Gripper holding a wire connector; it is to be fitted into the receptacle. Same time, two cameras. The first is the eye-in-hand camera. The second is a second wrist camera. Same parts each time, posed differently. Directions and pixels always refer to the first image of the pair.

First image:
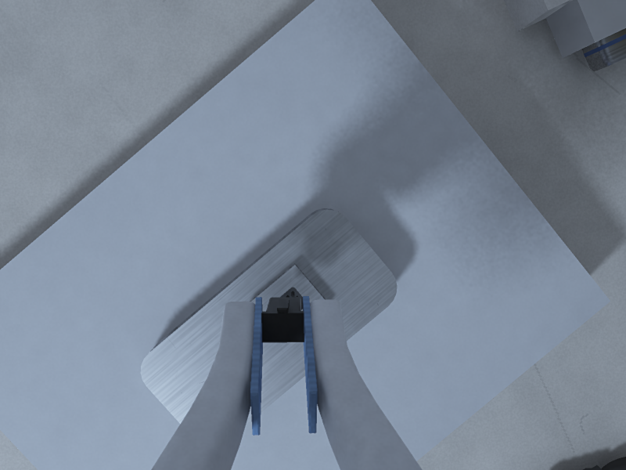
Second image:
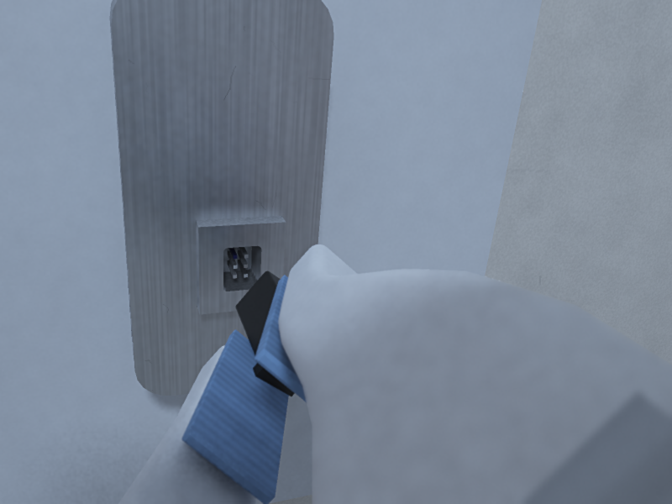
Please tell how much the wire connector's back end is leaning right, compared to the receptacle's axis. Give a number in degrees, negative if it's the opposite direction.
-1

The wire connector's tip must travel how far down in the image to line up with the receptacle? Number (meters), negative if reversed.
0.001

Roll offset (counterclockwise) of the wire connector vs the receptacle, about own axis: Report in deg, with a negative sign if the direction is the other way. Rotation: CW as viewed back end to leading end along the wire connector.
-39

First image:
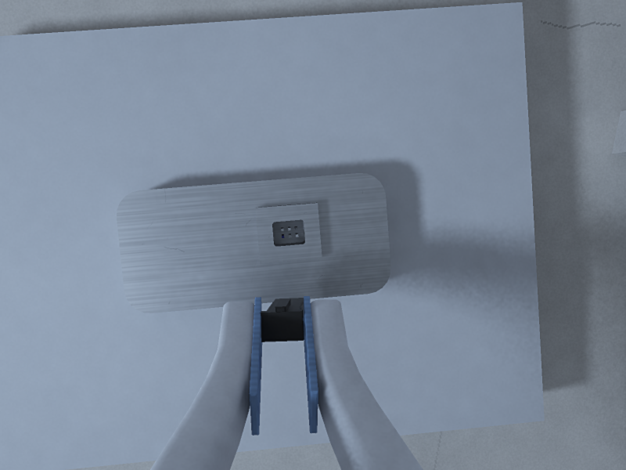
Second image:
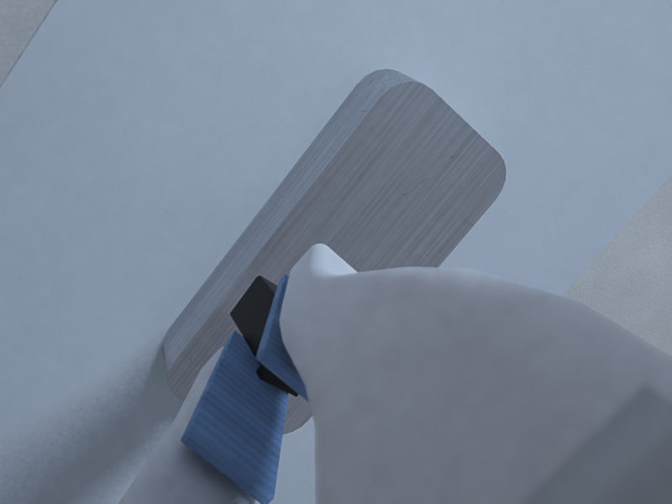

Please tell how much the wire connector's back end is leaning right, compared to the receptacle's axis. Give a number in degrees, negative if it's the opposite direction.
-7

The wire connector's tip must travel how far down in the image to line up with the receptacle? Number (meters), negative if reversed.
-0.020

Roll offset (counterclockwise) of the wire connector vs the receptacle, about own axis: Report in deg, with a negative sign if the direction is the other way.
-2

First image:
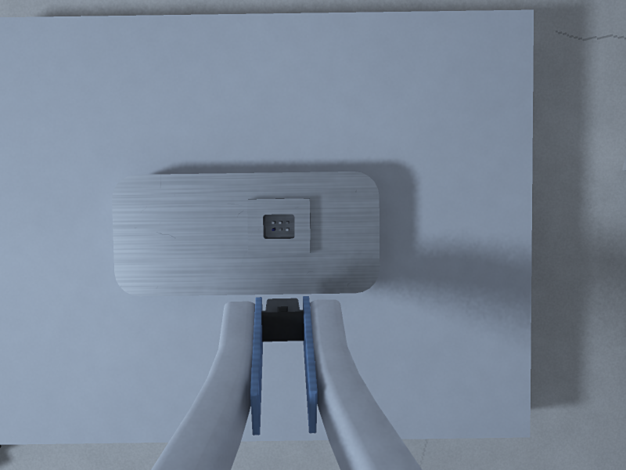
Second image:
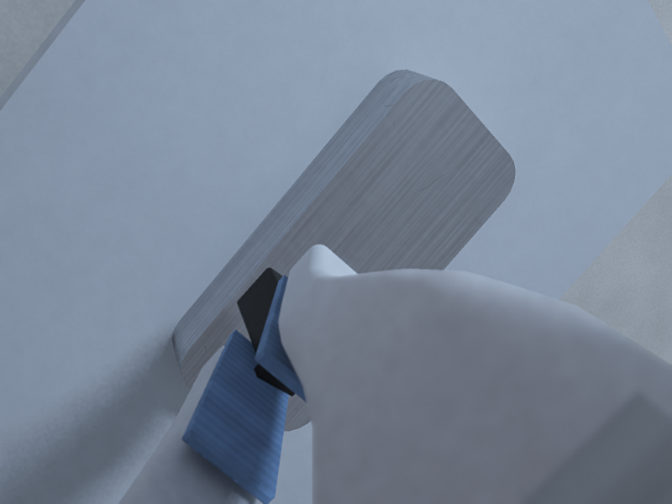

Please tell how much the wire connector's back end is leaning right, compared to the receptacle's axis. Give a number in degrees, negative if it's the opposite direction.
3

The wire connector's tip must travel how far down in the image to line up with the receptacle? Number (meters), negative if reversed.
-0.022

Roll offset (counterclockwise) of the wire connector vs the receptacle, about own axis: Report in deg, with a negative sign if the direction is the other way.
0
